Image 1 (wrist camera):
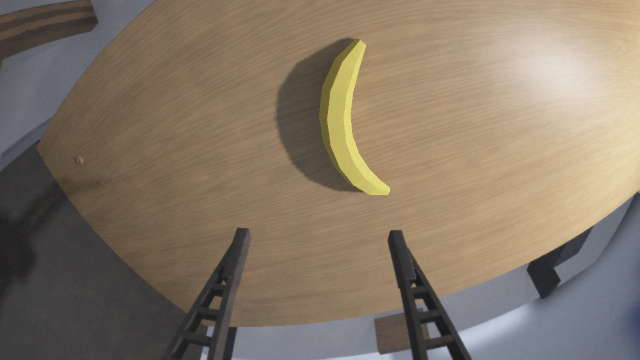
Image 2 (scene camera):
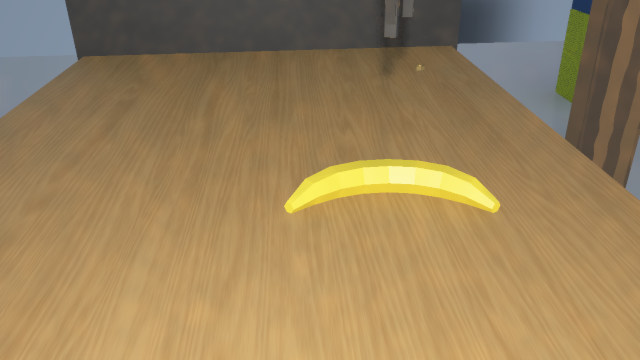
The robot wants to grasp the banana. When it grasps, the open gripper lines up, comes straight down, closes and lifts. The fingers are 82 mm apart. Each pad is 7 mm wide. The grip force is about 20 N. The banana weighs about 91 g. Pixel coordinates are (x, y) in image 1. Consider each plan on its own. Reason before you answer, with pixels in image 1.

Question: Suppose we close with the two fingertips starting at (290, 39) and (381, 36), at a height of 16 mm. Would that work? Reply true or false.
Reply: Way in: clear.
Between the pads: nothing. They close 9 mm short of it.
Answer: false

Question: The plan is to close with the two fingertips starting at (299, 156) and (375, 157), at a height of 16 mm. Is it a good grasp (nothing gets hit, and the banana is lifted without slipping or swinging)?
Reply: Way in: clear.
The fingers overlap it by 11 mm from their tips.
They meet a corner or a slope.
That's too steep for friction to hold.
Answer: No.
